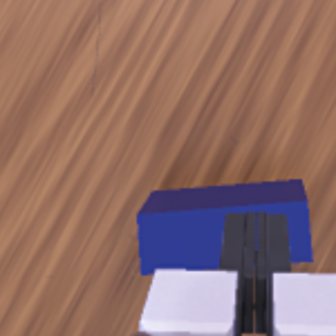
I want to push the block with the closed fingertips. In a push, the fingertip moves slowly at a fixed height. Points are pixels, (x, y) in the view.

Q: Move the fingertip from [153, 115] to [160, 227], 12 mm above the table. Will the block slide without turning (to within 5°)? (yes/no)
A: no
